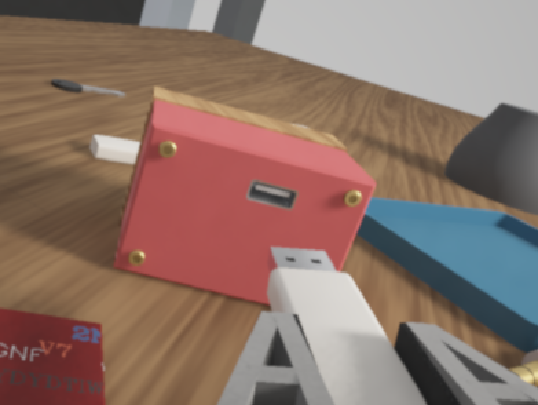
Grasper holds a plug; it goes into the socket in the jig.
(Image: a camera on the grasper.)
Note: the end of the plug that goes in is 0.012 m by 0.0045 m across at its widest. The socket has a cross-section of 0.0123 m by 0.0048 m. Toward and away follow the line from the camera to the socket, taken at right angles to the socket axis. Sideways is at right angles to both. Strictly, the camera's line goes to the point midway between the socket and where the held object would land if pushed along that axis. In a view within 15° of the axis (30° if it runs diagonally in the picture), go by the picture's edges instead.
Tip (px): (296, 257)
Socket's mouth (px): (272, 195)
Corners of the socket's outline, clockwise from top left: (253, 181), (296, 192), (290, 208), (248, 197)
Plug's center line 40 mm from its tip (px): (349, 376)
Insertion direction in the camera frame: [0.00, -0.33, 0.94]
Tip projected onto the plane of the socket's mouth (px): (268, 197)
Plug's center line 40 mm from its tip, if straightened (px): (349, 376)
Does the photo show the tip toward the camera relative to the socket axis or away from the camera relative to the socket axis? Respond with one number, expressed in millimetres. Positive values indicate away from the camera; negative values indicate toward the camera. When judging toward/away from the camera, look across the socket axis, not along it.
0.3
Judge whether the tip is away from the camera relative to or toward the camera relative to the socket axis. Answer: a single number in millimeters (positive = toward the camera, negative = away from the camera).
-0.3
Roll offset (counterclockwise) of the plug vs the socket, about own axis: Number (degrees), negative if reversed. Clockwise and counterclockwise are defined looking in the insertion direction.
10
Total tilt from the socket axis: 0 degrees
